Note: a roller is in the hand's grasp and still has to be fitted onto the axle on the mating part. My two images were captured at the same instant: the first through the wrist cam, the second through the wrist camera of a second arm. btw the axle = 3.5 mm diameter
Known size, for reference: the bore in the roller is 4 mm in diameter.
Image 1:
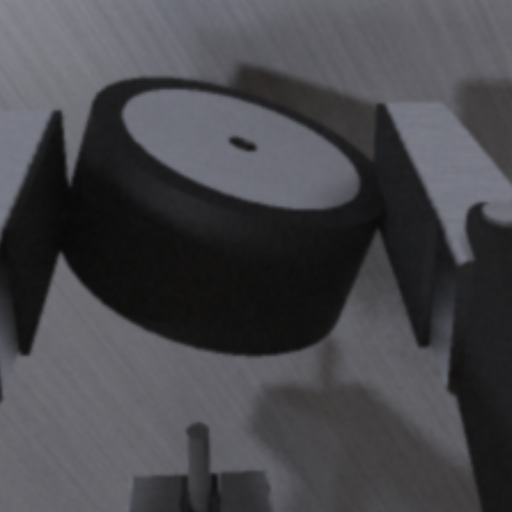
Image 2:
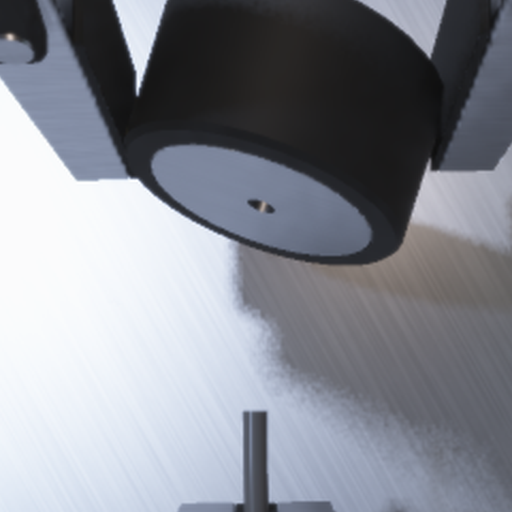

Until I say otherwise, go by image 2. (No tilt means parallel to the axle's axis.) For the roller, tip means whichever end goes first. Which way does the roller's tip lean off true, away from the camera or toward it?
Toward

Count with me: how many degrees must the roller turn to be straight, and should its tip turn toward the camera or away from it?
4.0 degrees, away from the camera.

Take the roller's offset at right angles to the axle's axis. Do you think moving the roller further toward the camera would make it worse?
No

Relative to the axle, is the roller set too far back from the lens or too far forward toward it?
Too far back from the lens, 2.7 mm.

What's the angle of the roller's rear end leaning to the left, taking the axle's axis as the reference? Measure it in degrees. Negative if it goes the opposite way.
-18.2

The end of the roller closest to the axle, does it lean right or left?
It leans left.

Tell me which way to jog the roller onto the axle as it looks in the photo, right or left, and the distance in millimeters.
Left, 1.2 millimeters

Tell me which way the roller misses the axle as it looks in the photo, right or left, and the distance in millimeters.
Right, 1.2 millimeters
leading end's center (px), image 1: (200, 266)
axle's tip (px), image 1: (197, 431)
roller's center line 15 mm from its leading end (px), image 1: (233, 171)
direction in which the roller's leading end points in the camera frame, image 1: [-0.30, 0.87, 0.40]
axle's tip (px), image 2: (255, 411)
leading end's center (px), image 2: (261, 206)
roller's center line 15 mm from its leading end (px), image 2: (294, 100)
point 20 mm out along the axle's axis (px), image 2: (253, 261)
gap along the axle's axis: 2.81 cm
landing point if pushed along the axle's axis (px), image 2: (263, 412)
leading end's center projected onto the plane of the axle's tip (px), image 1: (205, 417)

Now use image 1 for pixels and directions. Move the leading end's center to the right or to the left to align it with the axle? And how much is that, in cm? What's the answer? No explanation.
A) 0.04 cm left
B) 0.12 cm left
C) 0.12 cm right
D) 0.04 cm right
B

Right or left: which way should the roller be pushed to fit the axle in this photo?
It should be pushed to the left.

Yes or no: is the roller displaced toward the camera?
No

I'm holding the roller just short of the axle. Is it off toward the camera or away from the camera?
It's off away from the camera.
